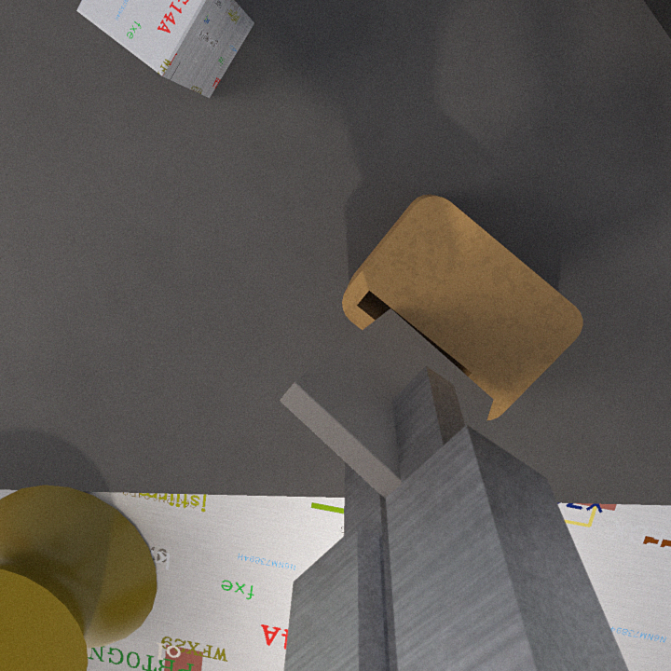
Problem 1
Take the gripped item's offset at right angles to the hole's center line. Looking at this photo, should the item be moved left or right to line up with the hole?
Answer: It should be moved left.
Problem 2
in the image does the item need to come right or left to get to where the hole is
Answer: left
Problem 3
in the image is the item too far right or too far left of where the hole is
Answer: too far right
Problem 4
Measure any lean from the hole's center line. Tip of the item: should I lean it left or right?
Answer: Left.
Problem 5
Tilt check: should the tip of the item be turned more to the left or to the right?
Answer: left
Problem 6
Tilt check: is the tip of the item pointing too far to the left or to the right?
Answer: right
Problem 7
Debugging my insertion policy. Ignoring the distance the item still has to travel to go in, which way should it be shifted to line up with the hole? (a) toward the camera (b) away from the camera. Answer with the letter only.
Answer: a
